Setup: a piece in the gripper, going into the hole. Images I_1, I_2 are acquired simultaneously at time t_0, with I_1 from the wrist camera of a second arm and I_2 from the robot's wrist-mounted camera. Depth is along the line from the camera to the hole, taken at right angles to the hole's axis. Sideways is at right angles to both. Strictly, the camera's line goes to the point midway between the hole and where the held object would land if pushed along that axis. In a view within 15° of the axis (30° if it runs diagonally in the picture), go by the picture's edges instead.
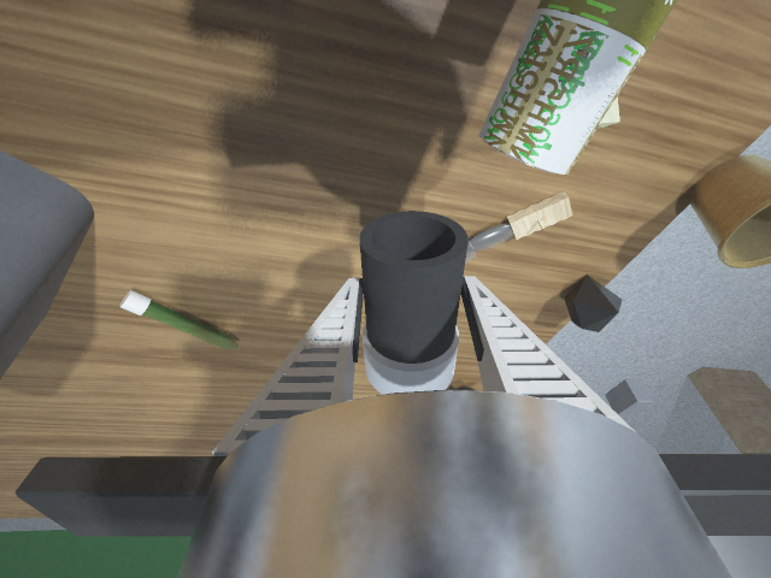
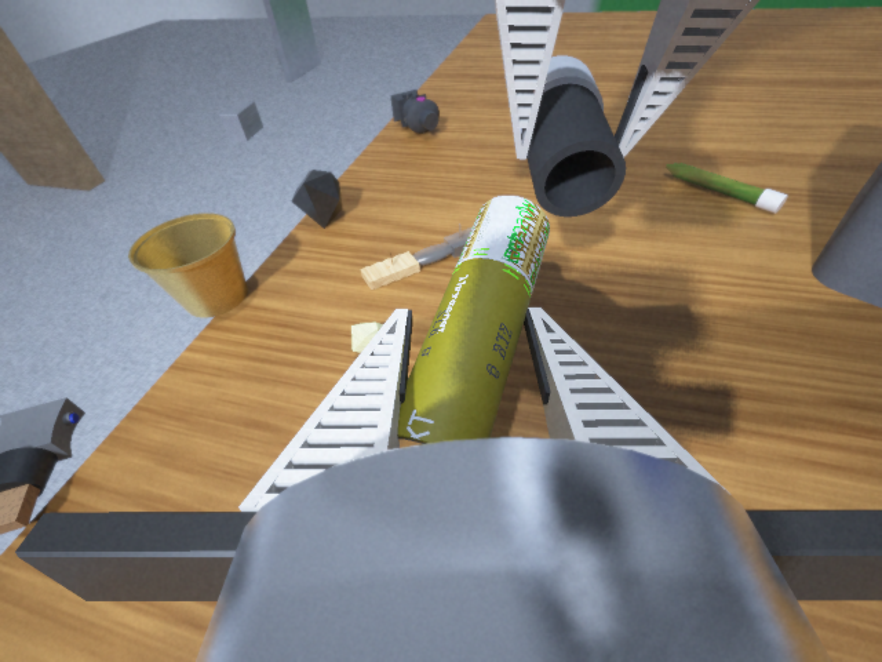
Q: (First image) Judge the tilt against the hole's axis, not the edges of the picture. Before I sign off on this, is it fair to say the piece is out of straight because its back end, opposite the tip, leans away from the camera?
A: Yes
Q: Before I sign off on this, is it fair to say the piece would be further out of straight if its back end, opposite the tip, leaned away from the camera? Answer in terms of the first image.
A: Yes
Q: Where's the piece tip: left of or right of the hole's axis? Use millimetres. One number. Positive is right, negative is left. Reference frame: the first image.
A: 22.9
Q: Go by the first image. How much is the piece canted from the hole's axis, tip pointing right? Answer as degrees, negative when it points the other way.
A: -19
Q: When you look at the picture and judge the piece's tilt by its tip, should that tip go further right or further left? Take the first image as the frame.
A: The tip should go further right.
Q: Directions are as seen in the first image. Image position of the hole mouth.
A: [413, 236]
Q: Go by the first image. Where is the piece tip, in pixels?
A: [522, 154]
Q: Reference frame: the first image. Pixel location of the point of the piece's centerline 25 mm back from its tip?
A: [594, 21]
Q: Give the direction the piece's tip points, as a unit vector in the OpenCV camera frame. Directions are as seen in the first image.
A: [-0.32, 0.77, 0.55]
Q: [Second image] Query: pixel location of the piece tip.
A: [513, 225]
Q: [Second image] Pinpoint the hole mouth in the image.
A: [579, 182]
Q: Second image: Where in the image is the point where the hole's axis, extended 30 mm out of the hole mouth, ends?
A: [601, 249]
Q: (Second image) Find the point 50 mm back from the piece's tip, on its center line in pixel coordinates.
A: [459, 374]
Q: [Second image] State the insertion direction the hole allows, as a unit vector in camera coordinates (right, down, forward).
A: [-0.01, -0.82, 0.57]
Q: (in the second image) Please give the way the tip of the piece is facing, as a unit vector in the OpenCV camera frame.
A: [0.33, -0.81, 0.49]
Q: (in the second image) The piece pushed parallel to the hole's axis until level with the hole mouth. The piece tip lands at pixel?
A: [505, 180]
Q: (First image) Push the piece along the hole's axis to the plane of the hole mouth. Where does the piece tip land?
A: [504, 235]
